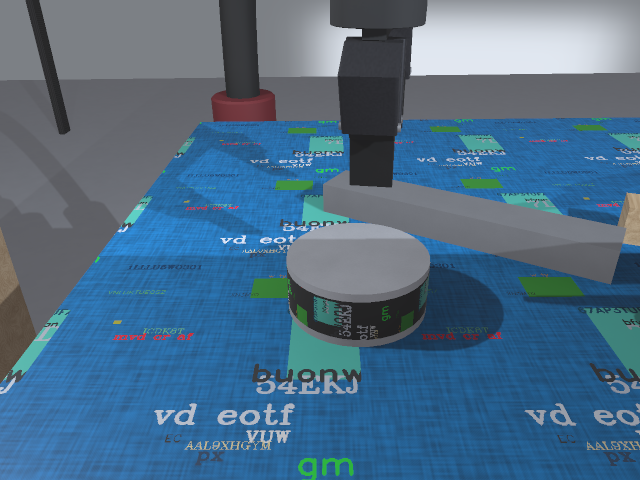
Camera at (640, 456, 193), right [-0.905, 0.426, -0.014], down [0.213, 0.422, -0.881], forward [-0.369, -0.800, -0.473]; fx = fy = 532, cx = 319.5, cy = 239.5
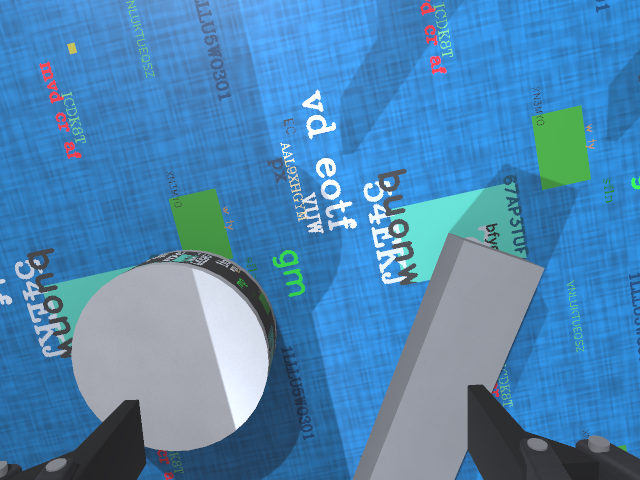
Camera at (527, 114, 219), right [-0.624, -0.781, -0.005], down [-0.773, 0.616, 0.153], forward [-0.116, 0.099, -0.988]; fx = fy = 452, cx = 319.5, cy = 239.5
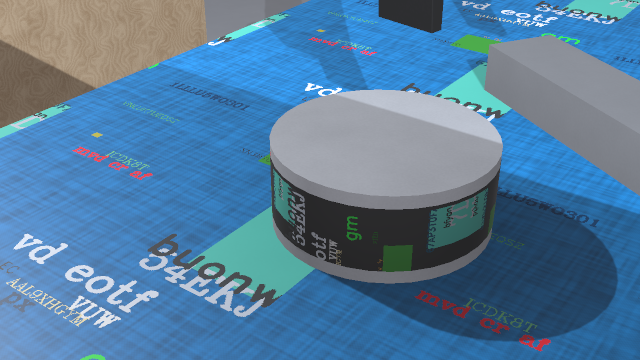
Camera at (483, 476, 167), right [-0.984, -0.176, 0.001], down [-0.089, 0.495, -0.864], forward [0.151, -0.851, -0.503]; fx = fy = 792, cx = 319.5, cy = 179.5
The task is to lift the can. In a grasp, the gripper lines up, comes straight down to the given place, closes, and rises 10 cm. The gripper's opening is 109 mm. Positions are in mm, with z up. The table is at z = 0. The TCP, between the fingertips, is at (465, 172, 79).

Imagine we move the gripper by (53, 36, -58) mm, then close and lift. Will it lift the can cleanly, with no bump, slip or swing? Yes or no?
Yes
